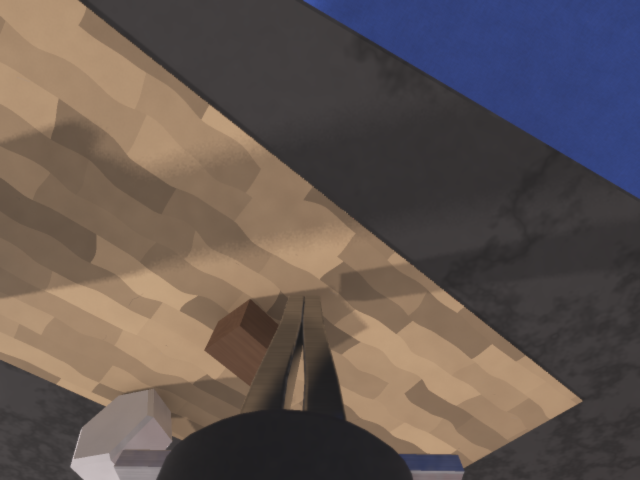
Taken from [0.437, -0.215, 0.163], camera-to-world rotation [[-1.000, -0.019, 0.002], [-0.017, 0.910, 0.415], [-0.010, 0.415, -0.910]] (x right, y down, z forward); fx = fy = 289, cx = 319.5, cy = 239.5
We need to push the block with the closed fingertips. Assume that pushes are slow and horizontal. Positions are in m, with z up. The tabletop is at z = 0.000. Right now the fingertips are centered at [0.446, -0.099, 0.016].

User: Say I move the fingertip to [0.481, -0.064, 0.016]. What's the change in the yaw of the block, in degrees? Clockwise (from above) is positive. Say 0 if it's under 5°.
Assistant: 39

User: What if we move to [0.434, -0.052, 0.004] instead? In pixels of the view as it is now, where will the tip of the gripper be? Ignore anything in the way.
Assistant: [323, 351]

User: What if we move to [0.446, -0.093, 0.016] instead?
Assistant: [304, 317]
